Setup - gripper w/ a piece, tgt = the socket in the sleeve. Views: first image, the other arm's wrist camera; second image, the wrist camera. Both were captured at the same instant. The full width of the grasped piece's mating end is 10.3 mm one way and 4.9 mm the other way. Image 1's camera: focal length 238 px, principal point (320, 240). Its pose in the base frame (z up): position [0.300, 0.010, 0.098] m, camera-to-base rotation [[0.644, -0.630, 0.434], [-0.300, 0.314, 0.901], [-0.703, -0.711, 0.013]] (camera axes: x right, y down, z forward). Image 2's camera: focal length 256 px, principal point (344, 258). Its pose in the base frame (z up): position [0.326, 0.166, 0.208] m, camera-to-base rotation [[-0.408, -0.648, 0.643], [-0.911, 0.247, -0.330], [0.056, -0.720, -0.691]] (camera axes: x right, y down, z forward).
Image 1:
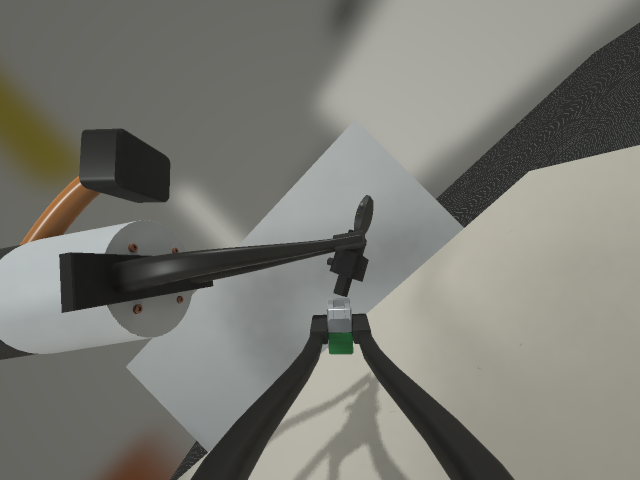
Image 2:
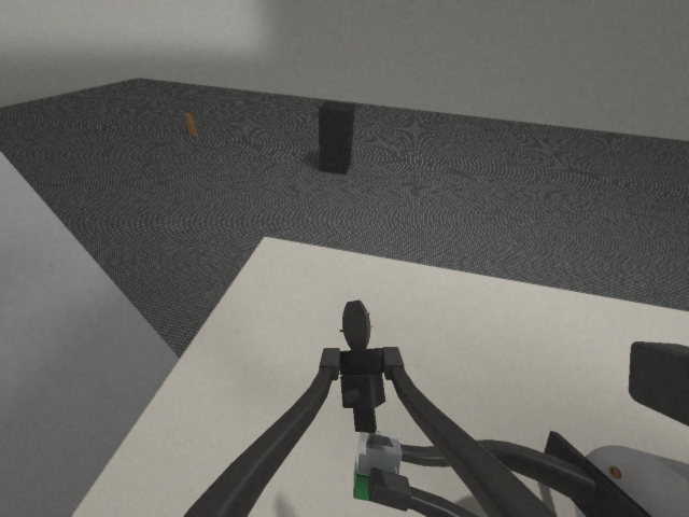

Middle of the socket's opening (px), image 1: (338, 303)
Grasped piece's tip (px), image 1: (340, 295)
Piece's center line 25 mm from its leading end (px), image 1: (353, 253)
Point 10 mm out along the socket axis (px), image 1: (337, 284)
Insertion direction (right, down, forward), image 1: [0.05, 1.00, 0.06]
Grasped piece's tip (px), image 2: (367, 430)
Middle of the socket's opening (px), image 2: (379, 440)
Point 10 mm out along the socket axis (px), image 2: (382, 418)
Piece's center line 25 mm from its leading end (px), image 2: (361, 372)
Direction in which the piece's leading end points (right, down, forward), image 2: [0.09, 0.94, -0.32]
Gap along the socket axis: 2.4 mm
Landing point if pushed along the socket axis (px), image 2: (366, 435)
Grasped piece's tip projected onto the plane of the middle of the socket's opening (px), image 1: (340, 299)
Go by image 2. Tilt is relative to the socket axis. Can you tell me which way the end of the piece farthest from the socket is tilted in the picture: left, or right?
Left
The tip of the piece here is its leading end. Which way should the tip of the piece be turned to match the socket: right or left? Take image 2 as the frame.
Left
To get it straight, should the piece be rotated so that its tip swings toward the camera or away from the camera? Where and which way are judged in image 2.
Away from the camera
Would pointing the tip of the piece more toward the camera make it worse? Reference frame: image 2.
Yes
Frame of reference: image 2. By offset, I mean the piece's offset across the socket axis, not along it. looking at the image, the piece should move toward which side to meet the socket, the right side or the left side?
the right side
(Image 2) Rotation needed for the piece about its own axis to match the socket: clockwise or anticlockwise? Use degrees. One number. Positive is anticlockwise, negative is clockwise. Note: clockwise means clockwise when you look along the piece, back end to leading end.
28
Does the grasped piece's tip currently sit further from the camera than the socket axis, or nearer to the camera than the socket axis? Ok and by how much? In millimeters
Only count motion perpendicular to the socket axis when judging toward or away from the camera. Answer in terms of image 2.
0.2 mm further
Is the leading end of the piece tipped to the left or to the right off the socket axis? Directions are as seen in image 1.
Left
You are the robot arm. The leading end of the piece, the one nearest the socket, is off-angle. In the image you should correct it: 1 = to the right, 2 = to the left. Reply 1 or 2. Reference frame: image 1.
1
